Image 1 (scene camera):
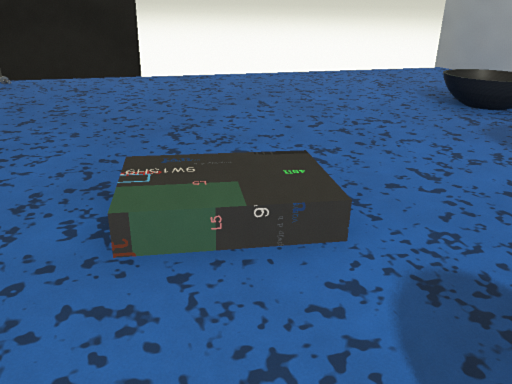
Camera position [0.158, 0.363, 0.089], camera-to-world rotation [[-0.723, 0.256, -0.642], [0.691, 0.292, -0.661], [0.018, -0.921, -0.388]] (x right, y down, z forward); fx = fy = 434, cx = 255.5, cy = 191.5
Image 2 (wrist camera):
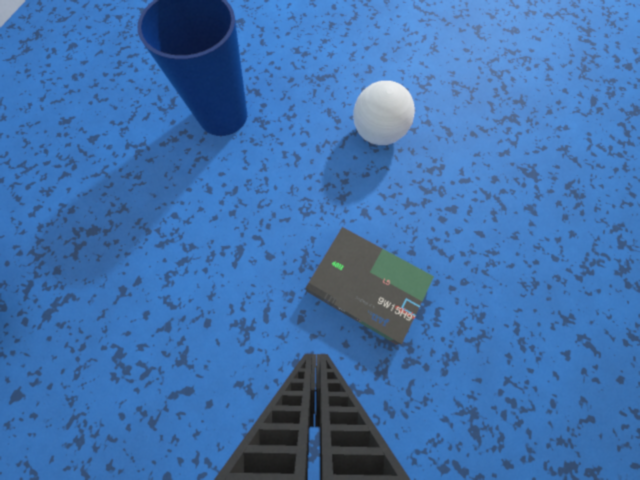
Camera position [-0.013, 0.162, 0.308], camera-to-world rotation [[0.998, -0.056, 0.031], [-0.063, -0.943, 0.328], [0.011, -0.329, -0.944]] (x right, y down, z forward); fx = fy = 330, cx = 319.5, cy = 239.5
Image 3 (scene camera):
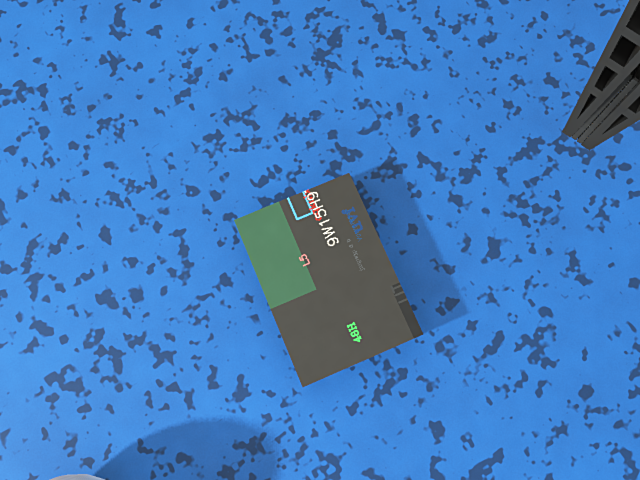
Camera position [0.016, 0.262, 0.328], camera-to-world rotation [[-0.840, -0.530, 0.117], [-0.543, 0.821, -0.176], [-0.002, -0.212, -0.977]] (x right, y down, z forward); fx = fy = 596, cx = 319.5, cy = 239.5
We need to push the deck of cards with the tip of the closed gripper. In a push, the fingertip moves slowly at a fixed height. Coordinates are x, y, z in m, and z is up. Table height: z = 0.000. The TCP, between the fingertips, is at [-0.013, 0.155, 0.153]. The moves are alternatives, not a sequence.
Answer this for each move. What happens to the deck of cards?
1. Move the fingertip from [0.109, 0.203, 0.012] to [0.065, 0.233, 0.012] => It slides, and turns counterclockwise by about 25° (seen from above).
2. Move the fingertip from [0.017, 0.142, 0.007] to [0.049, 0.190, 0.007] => It slides, and turns counterclockwise by about 15° (seen from above).
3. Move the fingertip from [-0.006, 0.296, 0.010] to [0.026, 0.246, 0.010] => It slides along with almost no turn.
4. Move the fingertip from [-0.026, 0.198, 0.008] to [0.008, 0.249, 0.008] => It slides, and turns clockwise by about 35° (seen from above).
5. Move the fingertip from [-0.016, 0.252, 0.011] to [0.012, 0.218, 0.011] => It slides, and turns counterclockwise by about 25° (seen from above).
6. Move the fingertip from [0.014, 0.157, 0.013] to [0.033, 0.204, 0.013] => It slides along with almost no turn.
